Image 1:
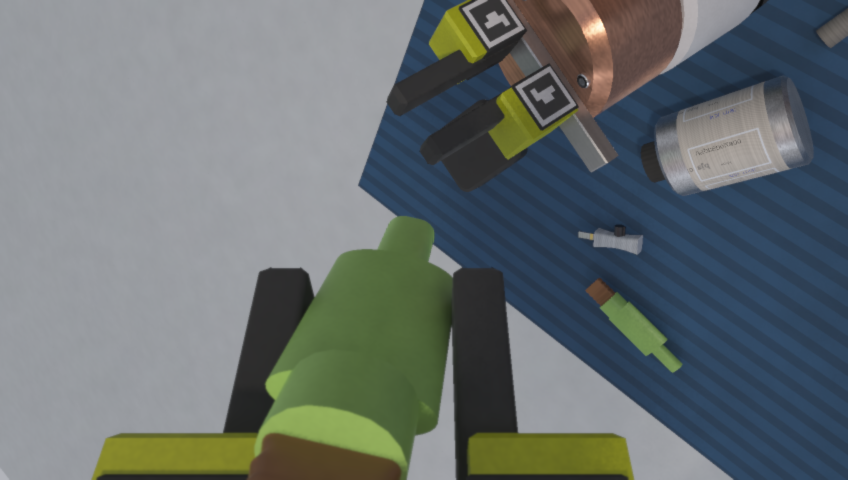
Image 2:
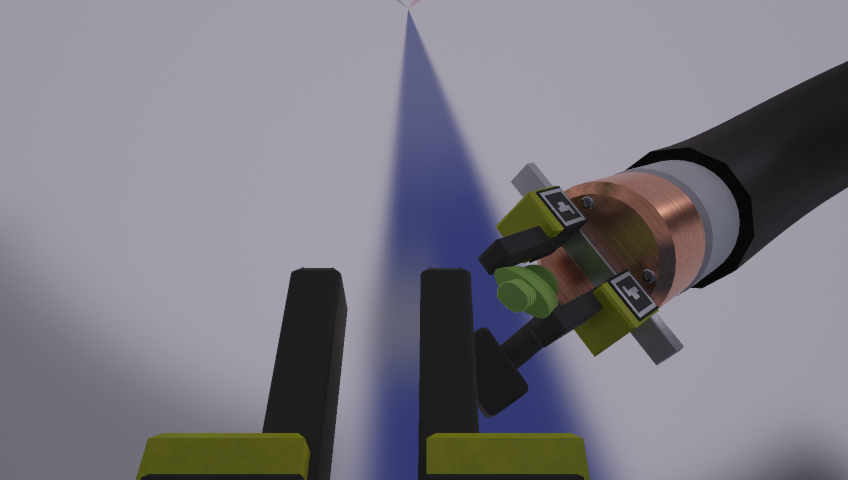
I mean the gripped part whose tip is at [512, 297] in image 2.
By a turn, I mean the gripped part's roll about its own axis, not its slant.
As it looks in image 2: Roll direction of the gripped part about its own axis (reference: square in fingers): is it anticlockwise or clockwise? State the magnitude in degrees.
11 degrees anticlockwise

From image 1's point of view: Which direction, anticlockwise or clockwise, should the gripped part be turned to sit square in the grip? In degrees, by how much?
11 degrees anticlockwise
